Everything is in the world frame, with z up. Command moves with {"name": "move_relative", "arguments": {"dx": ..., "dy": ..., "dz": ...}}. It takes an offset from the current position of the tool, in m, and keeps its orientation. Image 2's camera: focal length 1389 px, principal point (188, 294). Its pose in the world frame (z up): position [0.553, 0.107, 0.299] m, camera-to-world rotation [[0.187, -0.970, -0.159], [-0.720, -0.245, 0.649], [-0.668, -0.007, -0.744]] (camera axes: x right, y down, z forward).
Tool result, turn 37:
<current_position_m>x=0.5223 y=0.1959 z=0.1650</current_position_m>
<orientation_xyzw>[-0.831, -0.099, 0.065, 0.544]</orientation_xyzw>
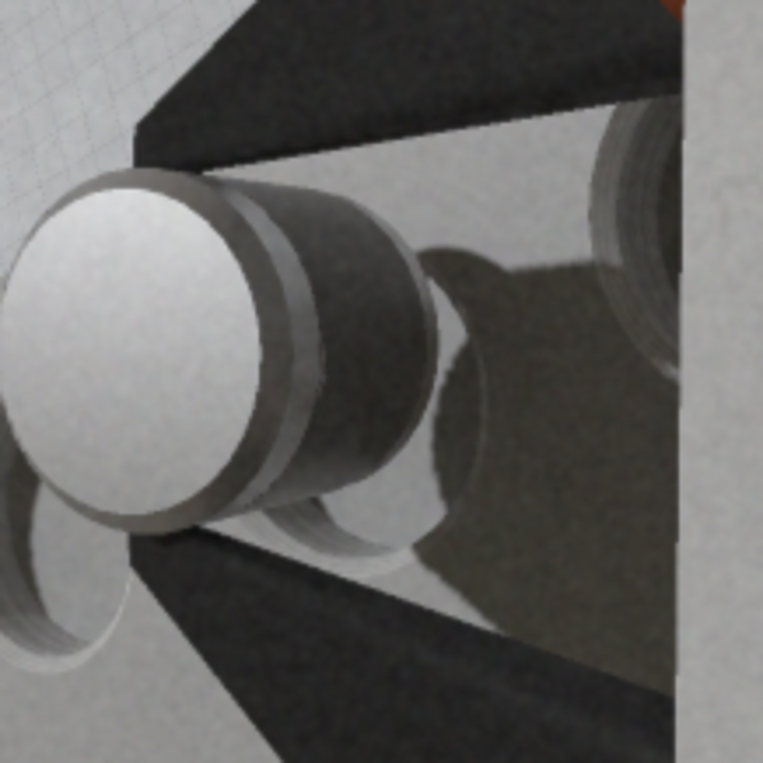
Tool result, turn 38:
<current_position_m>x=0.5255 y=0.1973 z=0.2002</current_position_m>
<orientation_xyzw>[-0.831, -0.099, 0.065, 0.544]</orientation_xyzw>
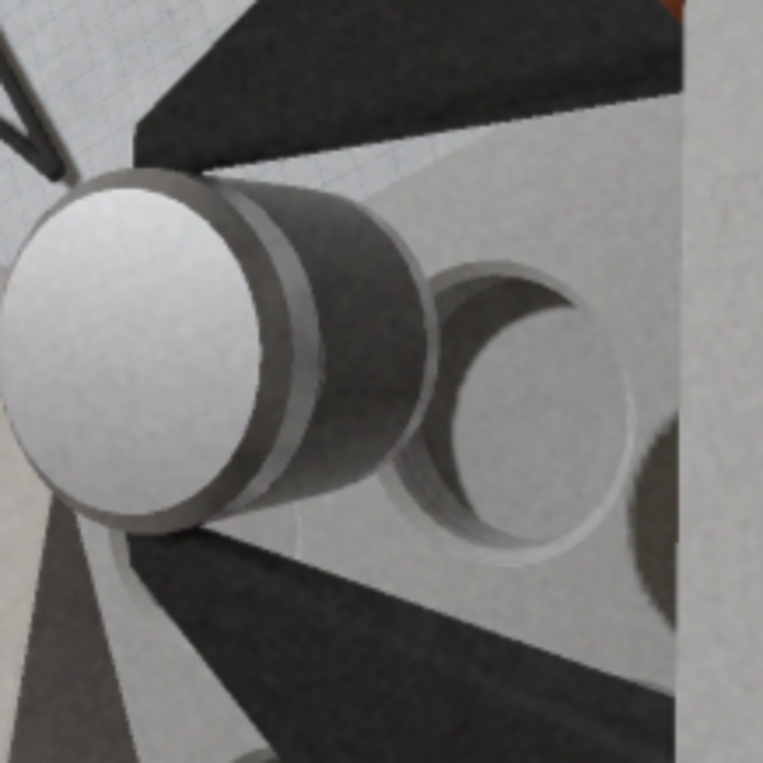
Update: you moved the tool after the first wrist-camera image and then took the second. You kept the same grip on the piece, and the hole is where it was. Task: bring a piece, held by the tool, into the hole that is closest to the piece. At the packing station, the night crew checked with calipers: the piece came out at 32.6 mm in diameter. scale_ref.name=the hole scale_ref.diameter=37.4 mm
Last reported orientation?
[-0.831, -0.099, 0.065, 0.544]

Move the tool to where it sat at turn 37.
{"name": "move_relative", "arguments": {"dx": -0.0032, "dy": -0.0014, "dz": -0.0352}}
